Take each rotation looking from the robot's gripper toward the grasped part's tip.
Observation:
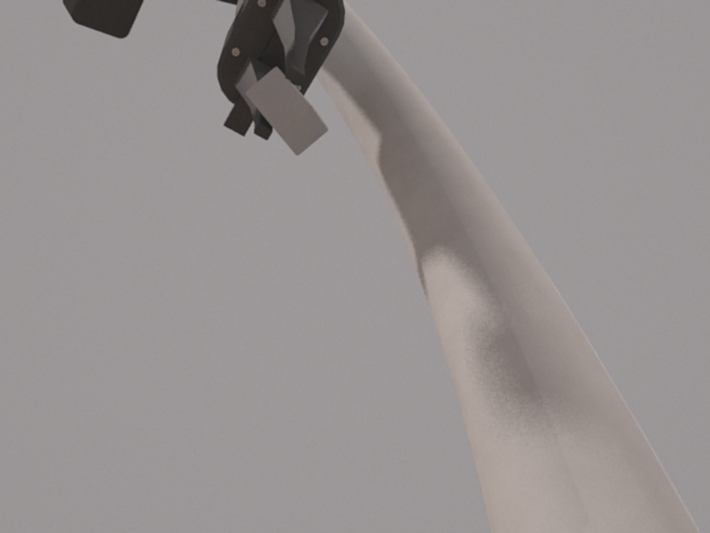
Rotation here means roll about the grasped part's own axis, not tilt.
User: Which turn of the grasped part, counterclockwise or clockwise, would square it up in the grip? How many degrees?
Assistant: clockwise, 26°
